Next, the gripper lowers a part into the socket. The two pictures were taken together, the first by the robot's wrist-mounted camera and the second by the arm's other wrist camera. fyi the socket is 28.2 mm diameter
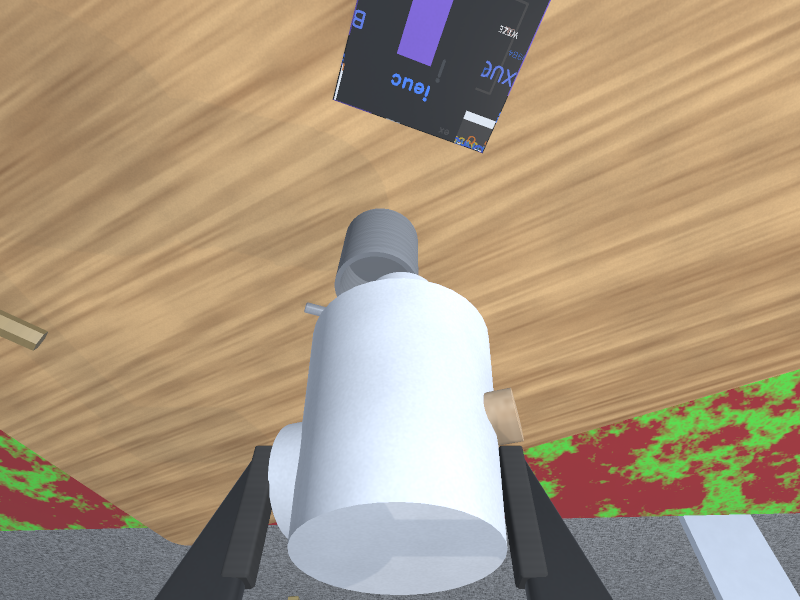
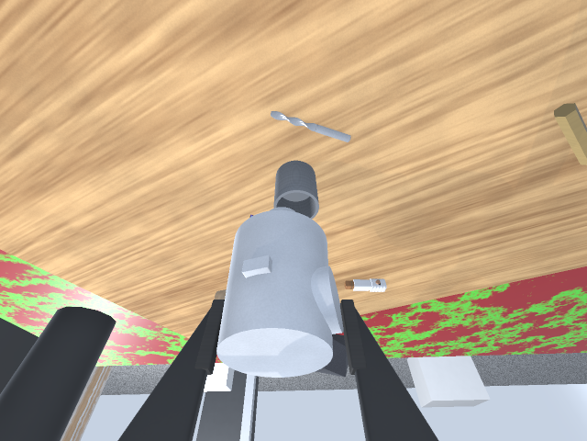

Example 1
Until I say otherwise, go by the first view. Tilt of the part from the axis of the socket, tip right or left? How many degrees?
Left, 0.9°

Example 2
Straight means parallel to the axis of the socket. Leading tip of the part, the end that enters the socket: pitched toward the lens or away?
Toward the lens

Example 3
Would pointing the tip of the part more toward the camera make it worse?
Yes

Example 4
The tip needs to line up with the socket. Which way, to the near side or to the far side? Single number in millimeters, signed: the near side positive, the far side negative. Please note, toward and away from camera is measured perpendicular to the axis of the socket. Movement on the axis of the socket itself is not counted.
-3.3

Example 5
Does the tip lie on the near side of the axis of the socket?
Yes
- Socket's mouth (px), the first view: (376, 288)
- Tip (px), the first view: (401, 299)
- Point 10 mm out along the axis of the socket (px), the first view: (374, 303)
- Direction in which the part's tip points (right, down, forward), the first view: [0.00, -0.64, 0.76]
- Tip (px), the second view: (282, 221)
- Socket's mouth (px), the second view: (296, 208)
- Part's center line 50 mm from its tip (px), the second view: (279, 282)
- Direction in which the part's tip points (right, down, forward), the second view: [0.00, -0.64, 0.76]
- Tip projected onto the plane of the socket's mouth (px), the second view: (282, 210)
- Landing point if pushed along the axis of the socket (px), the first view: (402, 282)
